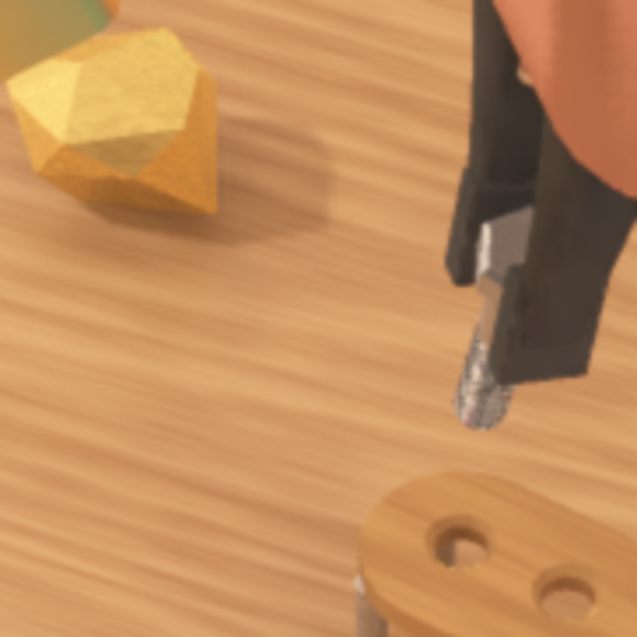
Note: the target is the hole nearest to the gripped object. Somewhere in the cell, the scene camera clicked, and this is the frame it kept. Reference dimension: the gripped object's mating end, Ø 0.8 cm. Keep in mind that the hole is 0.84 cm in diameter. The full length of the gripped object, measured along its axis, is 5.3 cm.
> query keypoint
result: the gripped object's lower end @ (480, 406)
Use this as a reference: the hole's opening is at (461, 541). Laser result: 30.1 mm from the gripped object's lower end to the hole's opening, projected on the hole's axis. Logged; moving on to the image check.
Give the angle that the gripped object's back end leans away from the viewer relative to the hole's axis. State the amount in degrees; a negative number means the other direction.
-20

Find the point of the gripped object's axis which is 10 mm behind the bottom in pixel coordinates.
(489, 379)

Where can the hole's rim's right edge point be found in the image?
(489, 541)

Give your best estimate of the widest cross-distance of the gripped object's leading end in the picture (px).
53 px

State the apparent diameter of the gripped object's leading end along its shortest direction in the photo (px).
48 px

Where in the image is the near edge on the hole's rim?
(460, 562)

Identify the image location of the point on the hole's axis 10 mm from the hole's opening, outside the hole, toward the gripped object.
(461, 496)

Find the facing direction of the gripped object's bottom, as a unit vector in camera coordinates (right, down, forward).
[-0.12, 0.43, 0.90]

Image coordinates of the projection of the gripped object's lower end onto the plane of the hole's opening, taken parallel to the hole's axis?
(478, 544)
